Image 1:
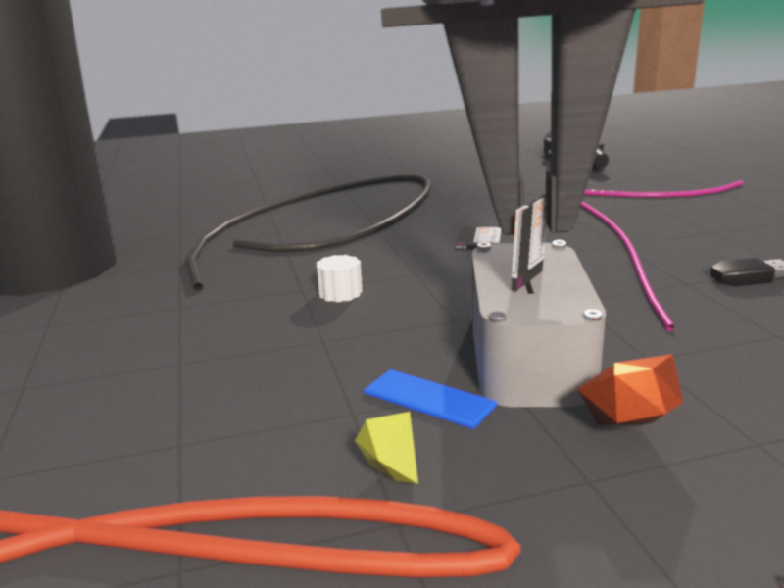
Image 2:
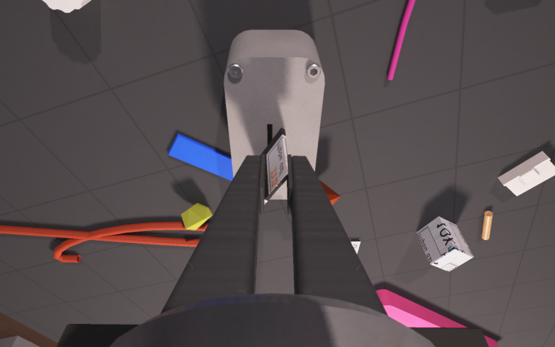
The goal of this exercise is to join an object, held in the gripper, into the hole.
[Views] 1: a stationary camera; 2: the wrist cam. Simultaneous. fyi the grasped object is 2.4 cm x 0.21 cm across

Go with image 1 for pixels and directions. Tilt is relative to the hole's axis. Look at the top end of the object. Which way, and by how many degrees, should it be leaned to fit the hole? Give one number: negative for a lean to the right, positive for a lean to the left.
+2°

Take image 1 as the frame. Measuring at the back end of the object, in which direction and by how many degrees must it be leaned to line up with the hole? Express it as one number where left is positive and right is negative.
+2°

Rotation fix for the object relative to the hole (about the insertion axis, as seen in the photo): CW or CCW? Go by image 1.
CCW

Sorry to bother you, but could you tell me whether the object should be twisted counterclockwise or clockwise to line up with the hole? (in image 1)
Counterclockwise

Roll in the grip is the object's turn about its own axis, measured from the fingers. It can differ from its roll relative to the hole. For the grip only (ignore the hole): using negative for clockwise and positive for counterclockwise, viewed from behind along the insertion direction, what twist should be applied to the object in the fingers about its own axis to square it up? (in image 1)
32°

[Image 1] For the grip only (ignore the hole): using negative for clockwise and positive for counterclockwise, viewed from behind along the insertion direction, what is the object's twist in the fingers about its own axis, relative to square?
-32°
